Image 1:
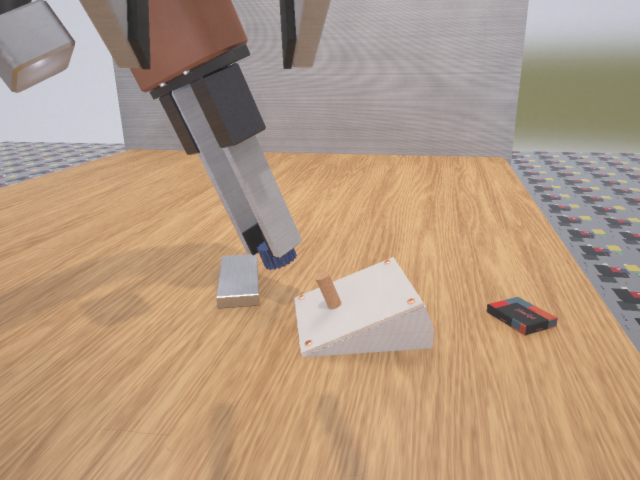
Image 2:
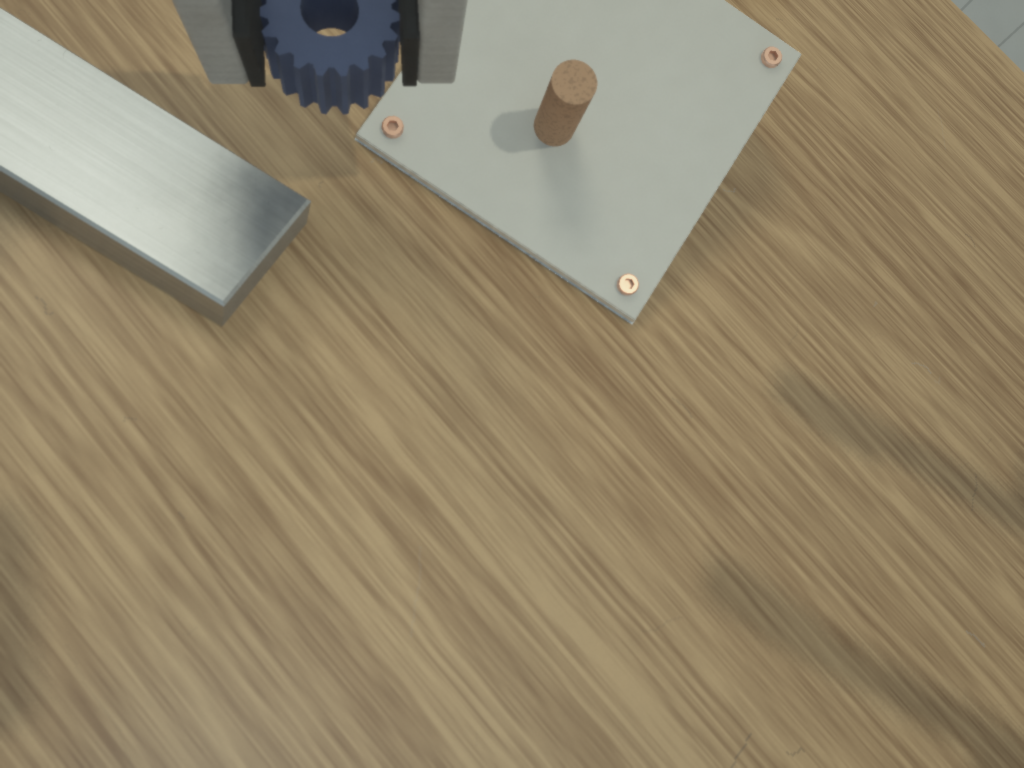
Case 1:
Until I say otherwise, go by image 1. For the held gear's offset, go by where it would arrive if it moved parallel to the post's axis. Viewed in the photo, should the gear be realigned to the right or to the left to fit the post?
Right

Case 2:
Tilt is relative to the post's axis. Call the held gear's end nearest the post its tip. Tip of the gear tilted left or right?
Left

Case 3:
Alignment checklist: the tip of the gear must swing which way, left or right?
right

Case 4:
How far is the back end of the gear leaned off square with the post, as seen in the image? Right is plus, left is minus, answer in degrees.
2°

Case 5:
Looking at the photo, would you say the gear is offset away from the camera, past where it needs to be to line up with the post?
Yes

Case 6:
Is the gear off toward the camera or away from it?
away

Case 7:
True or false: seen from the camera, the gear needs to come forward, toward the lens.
True
